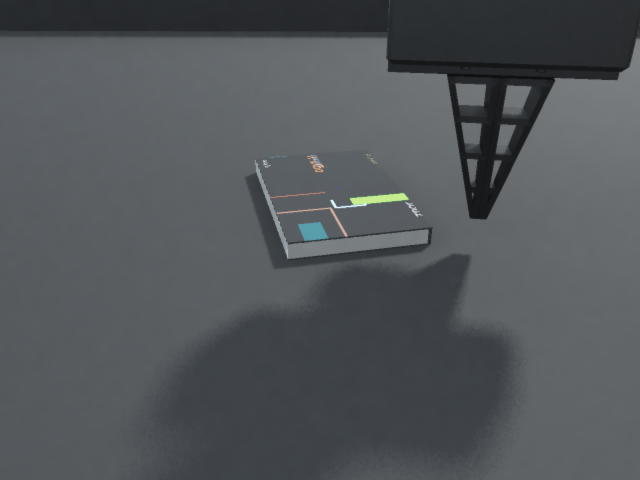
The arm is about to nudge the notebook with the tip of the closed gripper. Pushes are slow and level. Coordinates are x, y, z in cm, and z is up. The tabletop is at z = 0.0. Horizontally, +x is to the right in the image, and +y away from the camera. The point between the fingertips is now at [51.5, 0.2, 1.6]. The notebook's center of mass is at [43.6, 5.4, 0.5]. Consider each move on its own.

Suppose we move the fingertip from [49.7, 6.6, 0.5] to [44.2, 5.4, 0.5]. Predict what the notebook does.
It slides along with almost no turn.

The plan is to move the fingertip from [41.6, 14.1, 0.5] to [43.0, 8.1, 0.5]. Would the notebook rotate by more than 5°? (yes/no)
no

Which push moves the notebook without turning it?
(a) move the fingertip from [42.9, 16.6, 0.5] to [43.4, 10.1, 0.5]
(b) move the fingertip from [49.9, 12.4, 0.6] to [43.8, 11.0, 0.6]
(a)
